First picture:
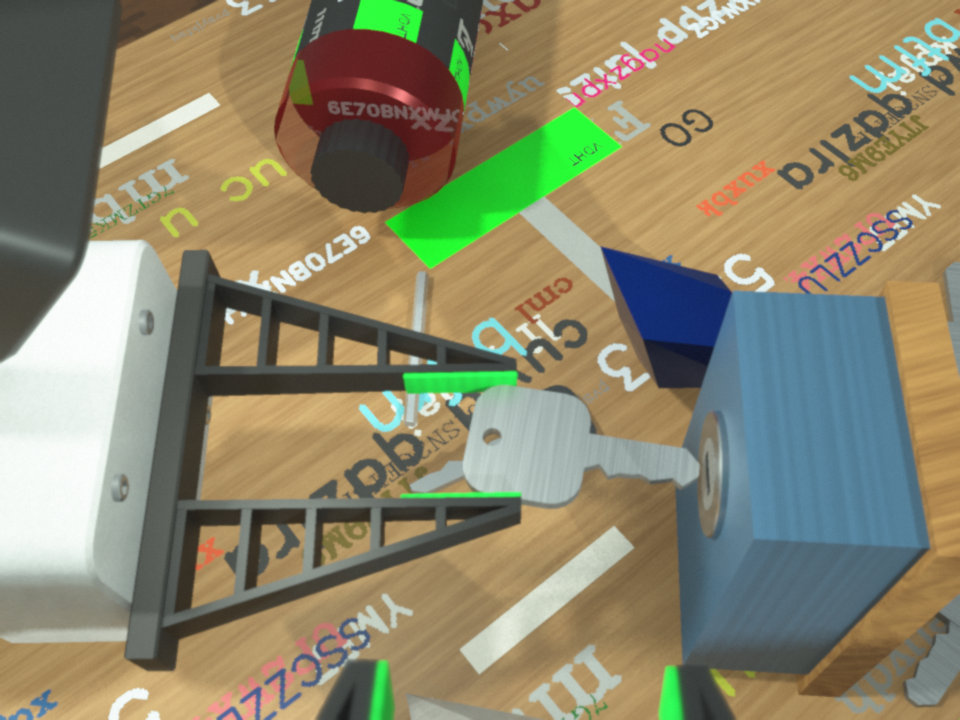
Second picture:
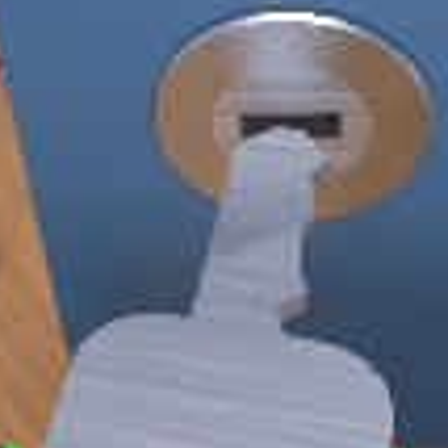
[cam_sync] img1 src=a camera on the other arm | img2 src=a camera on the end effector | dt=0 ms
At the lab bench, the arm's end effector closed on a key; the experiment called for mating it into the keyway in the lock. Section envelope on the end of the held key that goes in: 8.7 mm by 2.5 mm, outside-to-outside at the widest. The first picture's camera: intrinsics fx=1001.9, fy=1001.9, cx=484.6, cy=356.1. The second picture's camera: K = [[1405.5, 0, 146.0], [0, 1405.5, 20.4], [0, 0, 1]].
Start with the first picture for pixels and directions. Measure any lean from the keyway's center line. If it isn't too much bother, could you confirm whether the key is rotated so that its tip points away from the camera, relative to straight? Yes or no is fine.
No
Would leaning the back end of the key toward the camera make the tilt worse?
No
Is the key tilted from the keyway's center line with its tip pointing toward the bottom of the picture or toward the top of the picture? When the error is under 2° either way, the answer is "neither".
down
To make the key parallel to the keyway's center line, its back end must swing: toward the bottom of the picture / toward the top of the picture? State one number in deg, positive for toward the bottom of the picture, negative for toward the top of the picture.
6.2
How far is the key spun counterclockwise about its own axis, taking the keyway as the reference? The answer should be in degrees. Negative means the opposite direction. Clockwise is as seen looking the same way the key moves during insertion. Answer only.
-4.9
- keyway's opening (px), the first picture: (707, 473)
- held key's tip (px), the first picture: (698, 472)
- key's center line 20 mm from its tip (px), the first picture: (600, 457)
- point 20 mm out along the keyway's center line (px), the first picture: (609, 468)
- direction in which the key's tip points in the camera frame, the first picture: [0.98, 0.15, -0.12]
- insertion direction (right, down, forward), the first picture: [1.00, 0.05, -0.05]
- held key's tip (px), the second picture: (289, 139)
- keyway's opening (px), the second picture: (290, 125)
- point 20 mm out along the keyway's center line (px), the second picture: (281, 295)
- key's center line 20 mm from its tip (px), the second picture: (250, 311)
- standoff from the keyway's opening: 2.0 mm
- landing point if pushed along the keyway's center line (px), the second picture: (290, 123)
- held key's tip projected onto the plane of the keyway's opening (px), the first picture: (708, 473)
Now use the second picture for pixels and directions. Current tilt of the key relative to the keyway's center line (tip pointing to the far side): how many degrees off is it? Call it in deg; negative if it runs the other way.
-0.8
